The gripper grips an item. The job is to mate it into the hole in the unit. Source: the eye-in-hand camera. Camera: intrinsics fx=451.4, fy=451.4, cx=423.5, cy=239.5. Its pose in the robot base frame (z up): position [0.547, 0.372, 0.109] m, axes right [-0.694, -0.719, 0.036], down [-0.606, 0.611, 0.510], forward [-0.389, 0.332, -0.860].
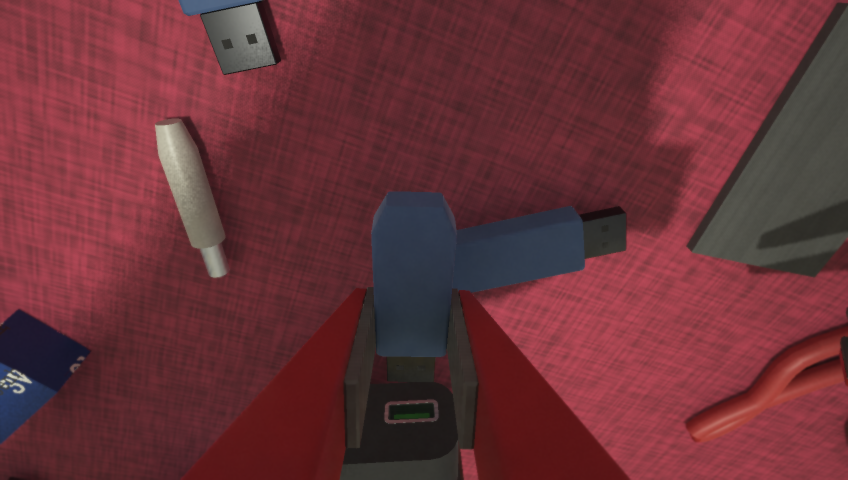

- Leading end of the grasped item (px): x=410, y=375
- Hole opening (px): x=411, y=411
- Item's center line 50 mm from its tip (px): x=414, y=209
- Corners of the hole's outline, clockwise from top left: x=388, y=404, x=434, y=402, x=435, y=417, x=388, y=420
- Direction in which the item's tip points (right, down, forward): [-0.03, 0.82, 0.57]
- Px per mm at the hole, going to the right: 3.7
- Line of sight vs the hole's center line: 38.6 degrees
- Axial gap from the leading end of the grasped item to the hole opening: 13.1 mm
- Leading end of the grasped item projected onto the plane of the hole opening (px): x=413, y=409

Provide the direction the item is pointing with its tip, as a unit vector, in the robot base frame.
[-0.70, 0.71, -0.07]

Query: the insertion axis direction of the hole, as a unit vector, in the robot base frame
[-0.74, 0.67, 0.00]

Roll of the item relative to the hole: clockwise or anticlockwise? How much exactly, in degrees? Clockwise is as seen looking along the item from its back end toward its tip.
Clockwise, 1.6 degrees

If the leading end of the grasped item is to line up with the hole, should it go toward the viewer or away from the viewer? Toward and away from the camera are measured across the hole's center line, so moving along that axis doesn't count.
Toward

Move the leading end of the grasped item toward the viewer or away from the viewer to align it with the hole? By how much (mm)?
Toward, 0.7 mm

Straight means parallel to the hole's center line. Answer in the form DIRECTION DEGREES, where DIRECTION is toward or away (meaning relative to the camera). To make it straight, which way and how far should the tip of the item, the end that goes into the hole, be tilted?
toward 4.4

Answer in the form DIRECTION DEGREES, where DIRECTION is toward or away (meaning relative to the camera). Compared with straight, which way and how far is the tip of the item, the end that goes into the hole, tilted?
away 4.4

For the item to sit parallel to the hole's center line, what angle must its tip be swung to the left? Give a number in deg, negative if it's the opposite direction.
-3.4

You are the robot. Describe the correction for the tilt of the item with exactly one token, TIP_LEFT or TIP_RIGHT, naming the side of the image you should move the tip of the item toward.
TIP_RIGHT

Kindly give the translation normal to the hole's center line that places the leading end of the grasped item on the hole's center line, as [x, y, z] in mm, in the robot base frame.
[0.3, 0.3, 0.7]

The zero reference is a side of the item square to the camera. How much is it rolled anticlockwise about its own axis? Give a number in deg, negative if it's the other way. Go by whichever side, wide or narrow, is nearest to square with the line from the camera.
0.3
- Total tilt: 5.6 degrees
